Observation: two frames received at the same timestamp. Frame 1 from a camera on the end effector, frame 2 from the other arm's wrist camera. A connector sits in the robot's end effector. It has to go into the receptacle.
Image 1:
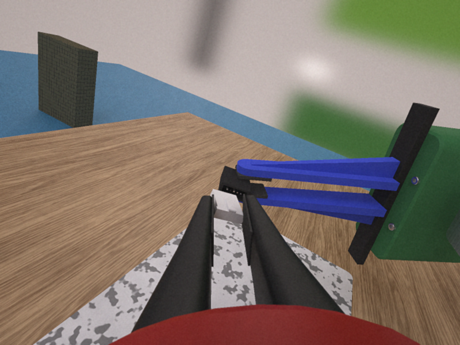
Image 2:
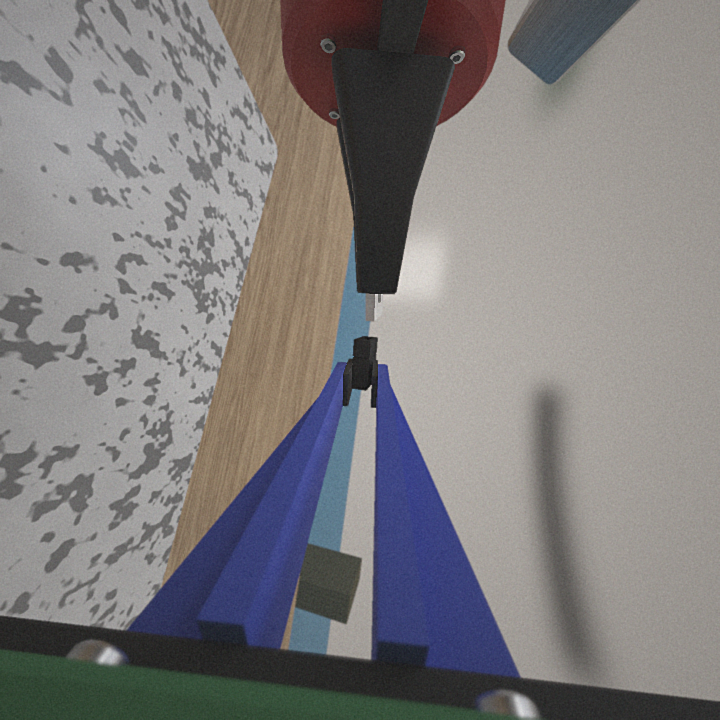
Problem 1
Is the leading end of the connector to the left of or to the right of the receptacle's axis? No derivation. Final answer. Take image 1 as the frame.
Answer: left
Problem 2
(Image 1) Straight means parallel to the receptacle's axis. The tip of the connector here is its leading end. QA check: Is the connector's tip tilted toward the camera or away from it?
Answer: The tip is tilted 3° toward the camera.
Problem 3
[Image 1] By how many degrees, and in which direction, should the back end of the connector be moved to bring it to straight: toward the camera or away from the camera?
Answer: 3°, toward the camera
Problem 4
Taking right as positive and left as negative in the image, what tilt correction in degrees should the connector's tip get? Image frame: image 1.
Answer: 14°
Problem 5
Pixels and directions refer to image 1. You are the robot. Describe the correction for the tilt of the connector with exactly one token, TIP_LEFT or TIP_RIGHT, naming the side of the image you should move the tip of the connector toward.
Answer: TIP_RIGHT
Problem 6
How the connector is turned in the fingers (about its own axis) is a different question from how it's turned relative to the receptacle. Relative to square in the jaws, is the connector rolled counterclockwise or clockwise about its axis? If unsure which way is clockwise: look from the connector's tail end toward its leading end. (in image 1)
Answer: clockwise
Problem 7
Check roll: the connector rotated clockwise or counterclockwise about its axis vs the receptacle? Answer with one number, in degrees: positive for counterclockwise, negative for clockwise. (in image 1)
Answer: -5
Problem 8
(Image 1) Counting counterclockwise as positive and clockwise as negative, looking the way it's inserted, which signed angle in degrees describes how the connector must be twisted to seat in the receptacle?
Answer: 5°
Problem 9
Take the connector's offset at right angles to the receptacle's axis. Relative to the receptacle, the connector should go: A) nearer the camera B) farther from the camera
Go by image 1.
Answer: B
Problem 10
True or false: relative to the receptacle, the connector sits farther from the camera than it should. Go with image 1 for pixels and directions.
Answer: False
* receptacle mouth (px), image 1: (233, 192)
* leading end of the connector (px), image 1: (222, 195)
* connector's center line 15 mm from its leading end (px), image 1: (228, 213)
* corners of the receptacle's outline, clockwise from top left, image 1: (223, 184), (247, 192), (243, 200), (220, 192)
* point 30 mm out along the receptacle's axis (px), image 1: (231, 225)
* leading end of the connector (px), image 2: (374, 317)
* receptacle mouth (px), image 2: (366, 337)
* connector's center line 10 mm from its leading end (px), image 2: (374, 297)
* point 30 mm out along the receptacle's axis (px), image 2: (371, 272)
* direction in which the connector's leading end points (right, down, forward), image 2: [0.00, 0.90, 0.44]
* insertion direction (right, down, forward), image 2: [-0.06, 0.98, 0.20]
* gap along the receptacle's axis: 10 mm
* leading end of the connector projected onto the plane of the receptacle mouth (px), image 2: (372, 337)
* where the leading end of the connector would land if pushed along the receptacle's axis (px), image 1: (224, 186)
